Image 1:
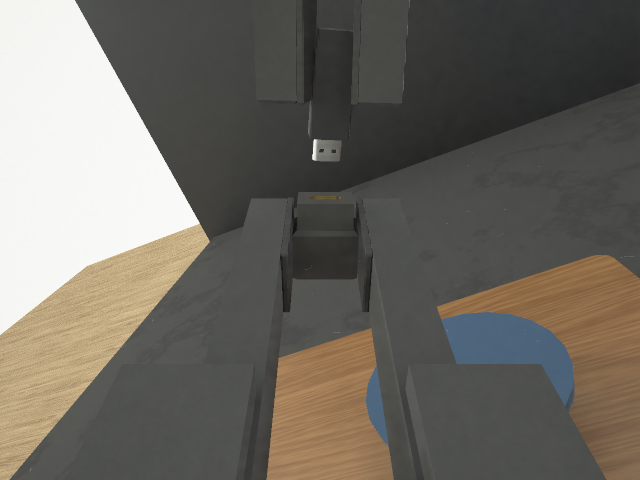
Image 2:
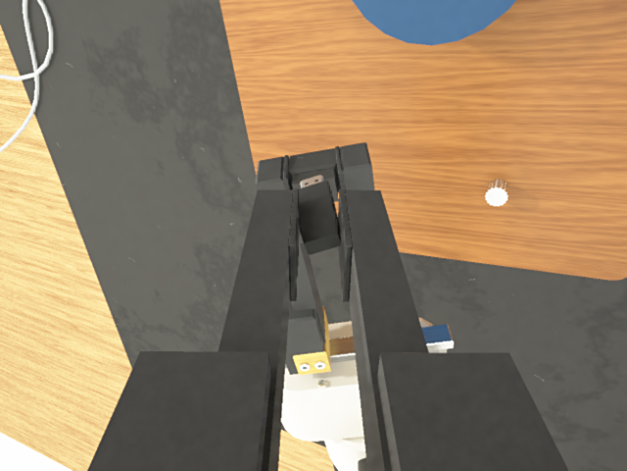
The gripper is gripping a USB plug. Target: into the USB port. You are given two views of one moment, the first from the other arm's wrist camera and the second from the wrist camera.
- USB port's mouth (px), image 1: x=325, y=197
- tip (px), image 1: x=326, y=160
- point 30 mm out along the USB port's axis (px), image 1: x=326, y=89
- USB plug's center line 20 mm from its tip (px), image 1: x=332, y=91
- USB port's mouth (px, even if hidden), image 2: x=315, y=193
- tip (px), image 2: x=311, y=180
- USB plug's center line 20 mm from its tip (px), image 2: x=317, y=212
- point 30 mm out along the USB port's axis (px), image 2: x=316, y=238
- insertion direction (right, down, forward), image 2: [0.00, -0.56, 0.83]
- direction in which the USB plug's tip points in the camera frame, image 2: [-0.09, -0.60, 0.79]
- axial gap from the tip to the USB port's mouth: 0.83 cm
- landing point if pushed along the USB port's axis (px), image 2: x=311, y=169
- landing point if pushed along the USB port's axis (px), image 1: x=325, y=186
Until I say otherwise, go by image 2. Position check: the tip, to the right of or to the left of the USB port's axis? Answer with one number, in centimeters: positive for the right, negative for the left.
-0.13
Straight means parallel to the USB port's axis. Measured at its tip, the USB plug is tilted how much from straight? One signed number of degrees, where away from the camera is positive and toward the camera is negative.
-3°
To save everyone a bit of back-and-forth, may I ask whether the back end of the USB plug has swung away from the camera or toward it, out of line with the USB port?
Away
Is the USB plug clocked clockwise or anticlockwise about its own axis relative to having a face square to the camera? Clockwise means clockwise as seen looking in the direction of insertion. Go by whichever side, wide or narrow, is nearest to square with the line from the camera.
anticlockwise
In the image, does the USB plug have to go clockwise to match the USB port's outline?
Yes.
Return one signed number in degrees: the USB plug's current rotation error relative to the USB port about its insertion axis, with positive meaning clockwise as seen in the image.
-7
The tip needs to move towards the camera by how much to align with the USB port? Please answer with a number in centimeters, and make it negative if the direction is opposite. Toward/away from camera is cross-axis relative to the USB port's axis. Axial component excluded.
-0.97
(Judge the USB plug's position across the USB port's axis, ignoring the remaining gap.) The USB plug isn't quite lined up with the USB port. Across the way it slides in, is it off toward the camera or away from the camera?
toward
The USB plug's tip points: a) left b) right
a
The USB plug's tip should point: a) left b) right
b
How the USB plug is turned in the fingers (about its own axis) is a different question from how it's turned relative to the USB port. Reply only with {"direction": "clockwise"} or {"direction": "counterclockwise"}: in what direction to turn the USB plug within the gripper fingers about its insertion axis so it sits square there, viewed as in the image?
{"direction": "clockwise"}
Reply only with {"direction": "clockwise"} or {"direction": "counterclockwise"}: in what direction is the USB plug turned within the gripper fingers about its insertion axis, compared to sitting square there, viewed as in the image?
{"direction": "counterclockwise"}
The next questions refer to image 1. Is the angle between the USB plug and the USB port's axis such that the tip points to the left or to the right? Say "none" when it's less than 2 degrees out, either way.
left
